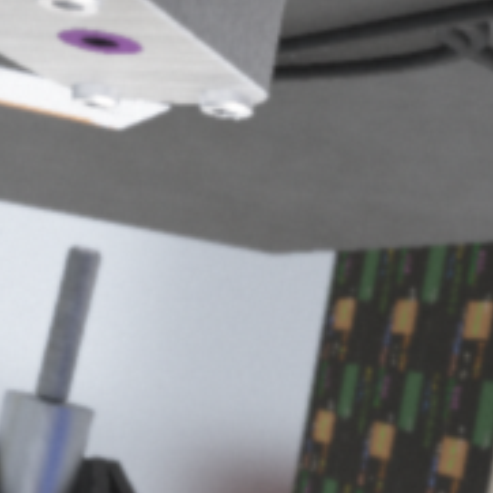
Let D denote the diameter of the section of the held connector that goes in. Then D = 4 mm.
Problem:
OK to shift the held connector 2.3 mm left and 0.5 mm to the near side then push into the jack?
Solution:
No. Tilt the held connector's tail end 4° right and 2° to the near side, pivoting on its leading end. Then make that move, and push it straight in.
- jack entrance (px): (100,42)
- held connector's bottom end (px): (86,247)
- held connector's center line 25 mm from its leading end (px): (36,459)
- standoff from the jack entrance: 22.9 mm
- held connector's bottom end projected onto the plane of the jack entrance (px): (120,46)
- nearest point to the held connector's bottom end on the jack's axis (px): (66,243)
